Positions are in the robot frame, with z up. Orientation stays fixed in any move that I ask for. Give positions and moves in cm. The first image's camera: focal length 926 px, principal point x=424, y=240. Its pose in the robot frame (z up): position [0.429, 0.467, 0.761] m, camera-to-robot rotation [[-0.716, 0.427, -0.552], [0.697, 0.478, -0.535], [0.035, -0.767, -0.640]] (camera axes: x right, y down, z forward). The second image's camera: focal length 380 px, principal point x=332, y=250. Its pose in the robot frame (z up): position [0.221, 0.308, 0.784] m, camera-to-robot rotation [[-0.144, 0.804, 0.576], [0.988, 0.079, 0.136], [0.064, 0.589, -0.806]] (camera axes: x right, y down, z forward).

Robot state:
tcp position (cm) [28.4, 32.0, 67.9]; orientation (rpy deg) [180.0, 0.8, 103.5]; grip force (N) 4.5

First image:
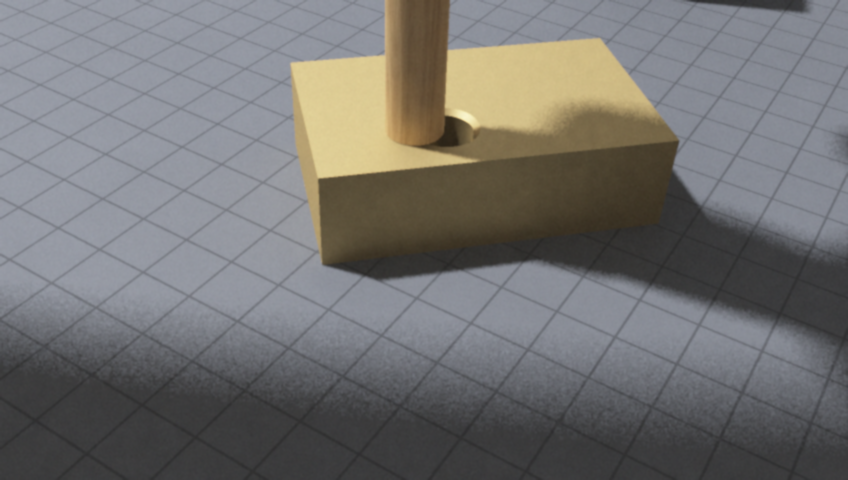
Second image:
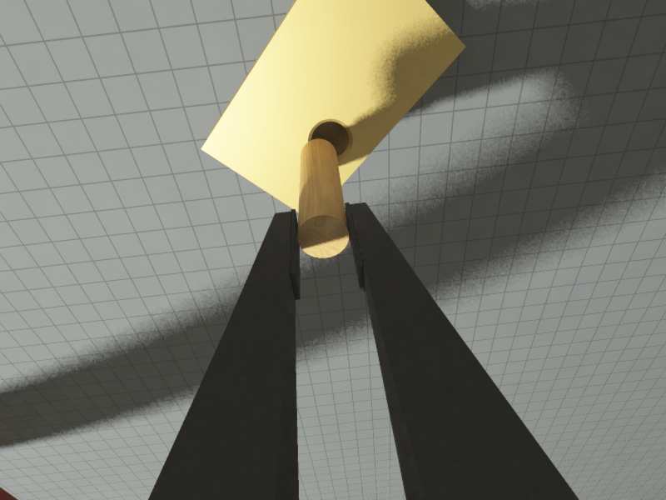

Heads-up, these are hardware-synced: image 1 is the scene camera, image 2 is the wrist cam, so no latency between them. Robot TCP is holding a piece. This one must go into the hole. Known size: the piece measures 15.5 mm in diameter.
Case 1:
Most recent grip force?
4.5 N
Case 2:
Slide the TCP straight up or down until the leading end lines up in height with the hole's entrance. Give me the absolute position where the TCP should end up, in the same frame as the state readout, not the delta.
[28.4, 32.0, 67.9]
